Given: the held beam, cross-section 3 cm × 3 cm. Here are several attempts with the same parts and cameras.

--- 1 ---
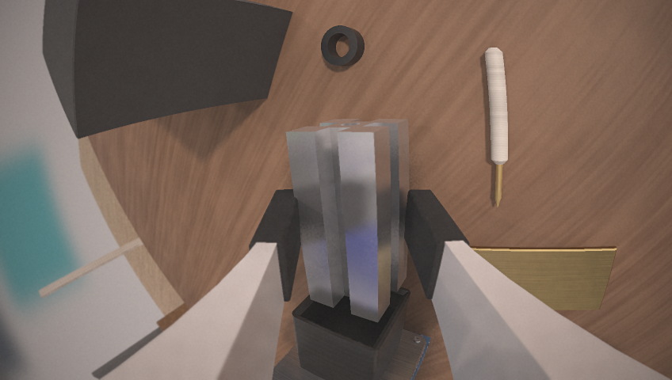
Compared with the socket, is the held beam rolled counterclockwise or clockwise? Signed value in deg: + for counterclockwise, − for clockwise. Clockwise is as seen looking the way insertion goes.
-1
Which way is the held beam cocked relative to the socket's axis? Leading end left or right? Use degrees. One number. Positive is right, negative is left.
5
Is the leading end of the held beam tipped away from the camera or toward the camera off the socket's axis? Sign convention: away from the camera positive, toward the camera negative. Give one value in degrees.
-2
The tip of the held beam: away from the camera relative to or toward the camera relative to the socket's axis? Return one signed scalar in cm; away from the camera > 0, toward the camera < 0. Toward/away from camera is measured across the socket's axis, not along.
0.54
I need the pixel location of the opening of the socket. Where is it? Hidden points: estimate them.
[354, 303]
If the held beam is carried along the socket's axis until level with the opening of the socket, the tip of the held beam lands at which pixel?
[359, 294]
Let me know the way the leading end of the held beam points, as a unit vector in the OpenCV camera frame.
[0.08, 0.94, 0.34]

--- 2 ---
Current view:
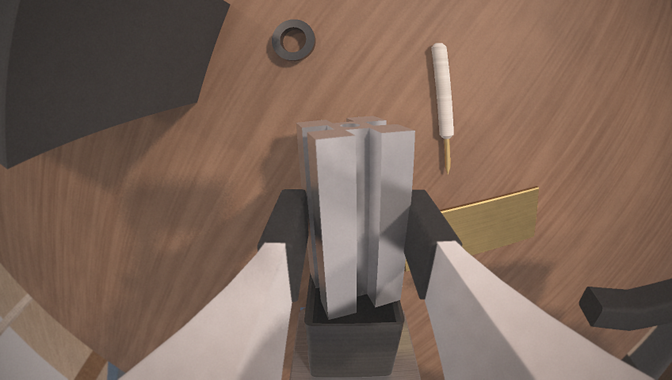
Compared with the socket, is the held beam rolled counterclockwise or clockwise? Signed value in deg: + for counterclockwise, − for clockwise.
17
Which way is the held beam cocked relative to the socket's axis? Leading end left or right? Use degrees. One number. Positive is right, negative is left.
2
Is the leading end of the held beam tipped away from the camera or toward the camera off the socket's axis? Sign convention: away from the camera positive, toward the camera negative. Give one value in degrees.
1
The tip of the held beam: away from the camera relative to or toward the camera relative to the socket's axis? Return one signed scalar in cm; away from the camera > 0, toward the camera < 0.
0.30
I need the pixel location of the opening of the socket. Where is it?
[353, 292]
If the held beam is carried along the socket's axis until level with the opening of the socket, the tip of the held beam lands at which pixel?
[352, 287]
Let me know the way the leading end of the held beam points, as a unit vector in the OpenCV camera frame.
[0.04, 0.92, 0.40]

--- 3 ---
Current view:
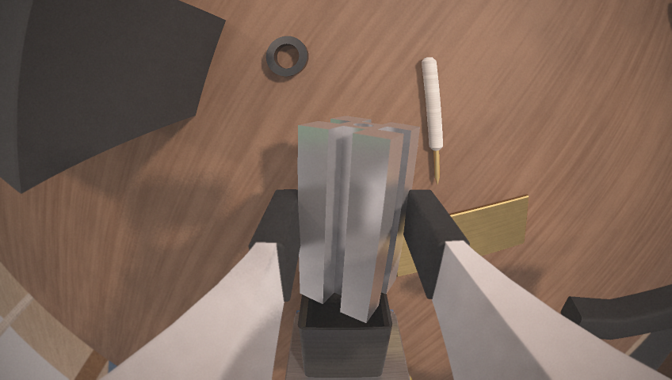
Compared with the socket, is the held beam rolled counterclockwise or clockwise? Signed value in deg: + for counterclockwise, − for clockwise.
-31
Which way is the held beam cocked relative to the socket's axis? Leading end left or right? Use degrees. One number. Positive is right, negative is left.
-3
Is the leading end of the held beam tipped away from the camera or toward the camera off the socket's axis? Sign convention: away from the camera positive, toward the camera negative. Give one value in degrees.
0
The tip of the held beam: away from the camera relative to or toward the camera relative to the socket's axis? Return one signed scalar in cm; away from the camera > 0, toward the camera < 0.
-0.11
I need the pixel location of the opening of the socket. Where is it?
[344, 297]
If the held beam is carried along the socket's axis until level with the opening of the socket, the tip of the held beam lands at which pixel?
[349, 299]
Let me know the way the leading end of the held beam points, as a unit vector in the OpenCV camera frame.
[-0.04, 0.92, 0.38]

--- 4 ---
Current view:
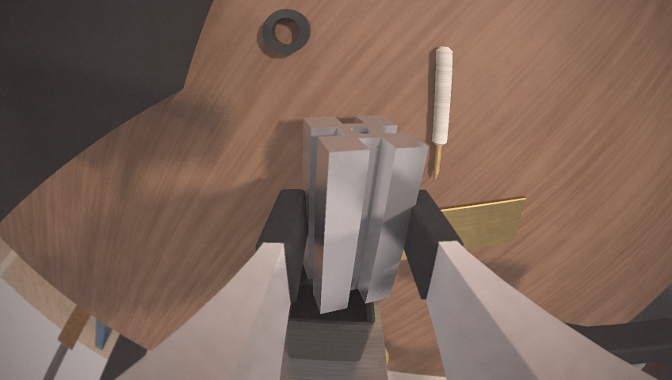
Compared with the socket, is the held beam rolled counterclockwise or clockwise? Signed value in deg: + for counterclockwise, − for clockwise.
19
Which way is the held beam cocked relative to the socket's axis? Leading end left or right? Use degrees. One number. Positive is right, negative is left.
1
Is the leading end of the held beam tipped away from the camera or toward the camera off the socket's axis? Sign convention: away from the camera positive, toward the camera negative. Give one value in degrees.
-1
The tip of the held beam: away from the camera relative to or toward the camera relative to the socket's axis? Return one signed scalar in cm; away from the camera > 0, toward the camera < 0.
0.18
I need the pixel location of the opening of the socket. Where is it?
[330, 287]
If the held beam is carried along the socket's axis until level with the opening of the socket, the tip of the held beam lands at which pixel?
[342, 286]
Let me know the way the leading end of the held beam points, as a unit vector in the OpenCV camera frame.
[-0.06, 0.85, 0.52]

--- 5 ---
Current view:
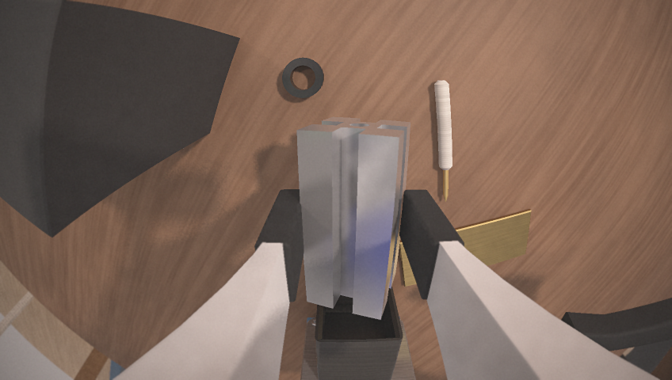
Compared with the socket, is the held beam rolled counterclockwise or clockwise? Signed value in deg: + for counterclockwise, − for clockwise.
-20
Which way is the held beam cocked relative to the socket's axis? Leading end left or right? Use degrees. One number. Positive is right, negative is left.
0
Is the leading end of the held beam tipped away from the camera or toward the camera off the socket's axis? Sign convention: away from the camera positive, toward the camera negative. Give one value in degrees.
-1
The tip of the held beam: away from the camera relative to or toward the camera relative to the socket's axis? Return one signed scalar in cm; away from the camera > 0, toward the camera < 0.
-0.31
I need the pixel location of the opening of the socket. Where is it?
[357, 310]
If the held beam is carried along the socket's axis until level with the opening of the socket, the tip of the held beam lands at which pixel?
[352, 314]
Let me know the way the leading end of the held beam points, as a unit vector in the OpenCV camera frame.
[0.00, 0.92, 0.38]

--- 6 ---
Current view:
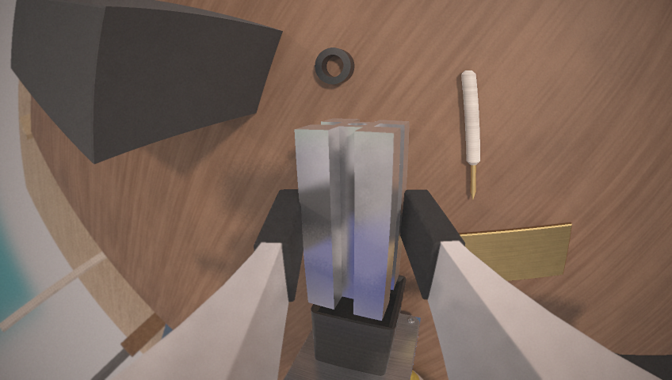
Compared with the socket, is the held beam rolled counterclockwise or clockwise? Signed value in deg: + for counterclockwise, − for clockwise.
-3
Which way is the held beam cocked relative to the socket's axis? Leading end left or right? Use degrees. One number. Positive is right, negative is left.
1
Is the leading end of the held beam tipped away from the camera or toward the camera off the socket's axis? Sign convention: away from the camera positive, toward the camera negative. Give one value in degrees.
-2
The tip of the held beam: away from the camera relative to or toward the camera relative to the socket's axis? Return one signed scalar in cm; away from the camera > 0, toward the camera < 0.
-0.99
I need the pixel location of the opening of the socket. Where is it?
[361, 293]
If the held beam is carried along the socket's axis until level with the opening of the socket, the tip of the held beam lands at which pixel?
[355, 308]
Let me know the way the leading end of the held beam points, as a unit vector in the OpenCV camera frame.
[0.03, 0.94, 0.35]
